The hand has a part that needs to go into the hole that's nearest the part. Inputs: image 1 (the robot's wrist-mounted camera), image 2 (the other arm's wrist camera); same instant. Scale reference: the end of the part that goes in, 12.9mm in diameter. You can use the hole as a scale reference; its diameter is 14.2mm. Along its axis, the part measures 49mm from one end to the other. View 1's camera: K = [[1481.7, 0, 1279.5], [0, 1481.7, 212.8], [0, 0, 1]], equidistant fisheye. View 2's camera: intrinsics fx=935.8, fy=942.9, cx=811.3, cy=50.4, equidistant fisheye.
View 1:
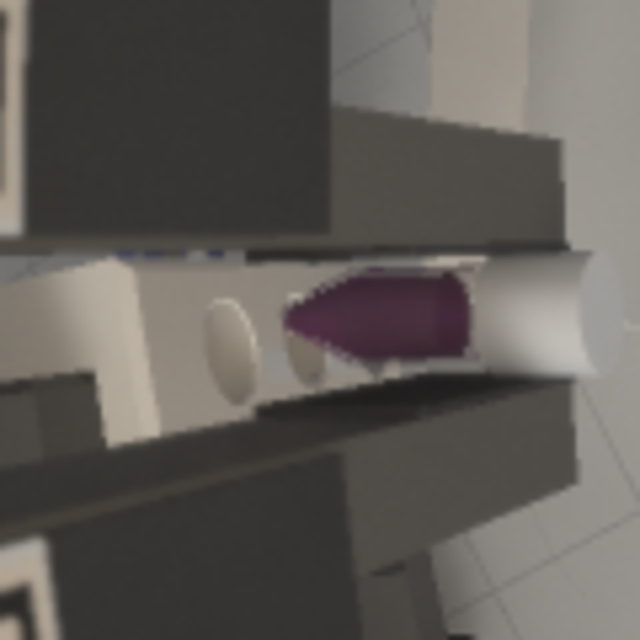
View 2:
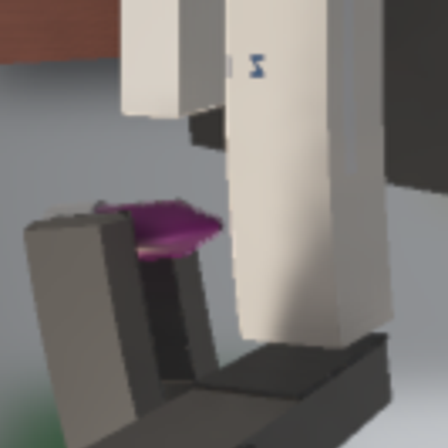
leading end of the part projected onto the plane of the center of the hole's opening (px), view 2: (265, 227)
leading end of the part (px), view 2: (221, 224)
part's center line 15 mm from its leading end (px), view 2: (167, 229)
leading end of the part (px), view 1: (287, 318)
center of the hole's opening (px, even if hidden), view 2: (257, 212)
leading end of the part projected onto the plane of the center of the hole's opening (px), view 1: (216, 332)
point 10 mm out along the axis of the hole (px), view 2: (221, 210)
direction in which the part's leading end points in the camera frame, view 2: [0.98, -0.11, 0.17]
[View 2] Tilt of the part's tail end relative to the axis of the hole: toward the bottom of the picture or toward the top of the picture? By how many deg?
7 degrees down
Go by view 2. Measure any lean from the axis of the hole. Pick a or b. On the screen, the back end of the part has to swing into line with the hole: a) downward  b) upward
b
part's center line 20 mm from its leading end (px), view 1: (407, 316)
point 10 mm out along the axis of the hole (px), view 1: (289, 340)
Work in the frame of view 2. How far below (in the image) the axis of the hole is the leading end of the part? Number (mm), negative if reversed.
+3
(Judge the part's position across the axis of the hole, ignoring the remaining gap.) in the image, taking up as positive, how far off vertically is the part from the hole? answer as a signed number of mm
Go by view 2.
-3 mm
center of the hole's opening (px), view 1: (232, 351)
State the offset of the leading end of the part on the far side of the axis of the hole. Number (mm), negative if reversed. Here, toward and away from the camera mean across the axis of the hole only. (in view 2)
+3
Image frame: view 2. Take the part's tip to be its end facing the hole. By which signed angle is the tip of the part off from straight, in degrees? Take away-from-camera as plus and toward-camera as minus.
+8°
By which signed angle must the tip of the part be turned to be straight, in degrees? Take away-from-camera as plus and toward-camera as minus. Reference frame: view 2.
-8°
